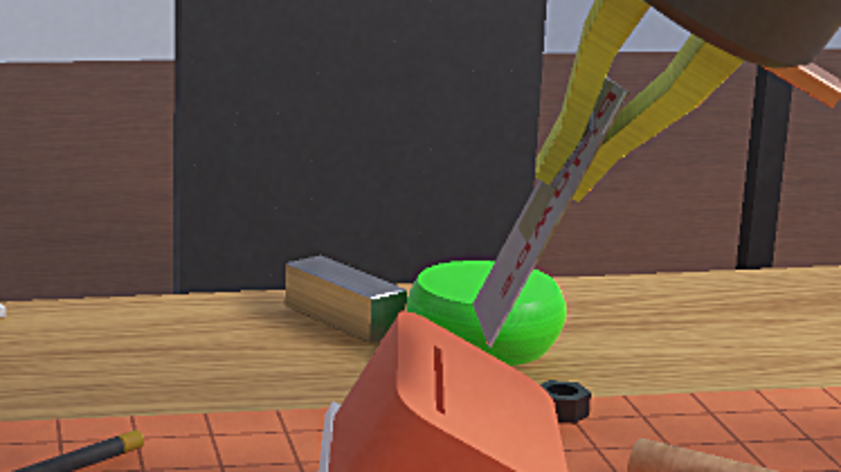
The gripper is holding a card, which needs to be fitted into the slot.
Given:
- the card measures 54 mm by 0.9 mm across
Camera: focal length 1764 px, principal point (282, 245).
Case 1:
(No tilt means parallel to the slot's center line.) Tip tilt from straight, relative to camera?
5.6° toward the camera.
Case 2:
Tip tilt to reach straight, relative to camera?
5.6° away from the camera.
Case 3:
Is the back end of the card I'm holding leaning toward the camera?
No.
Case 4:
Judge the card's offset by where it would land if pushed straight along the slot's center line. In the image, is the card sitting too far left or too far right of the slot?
Right
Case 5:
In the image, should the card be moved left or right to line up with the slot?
Left
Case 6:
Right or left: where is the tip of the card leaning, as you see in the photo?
right
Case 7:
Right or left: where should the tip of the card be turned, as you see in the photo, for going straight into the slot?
left
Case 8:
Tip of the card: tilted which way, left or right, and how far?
4.6° to the right
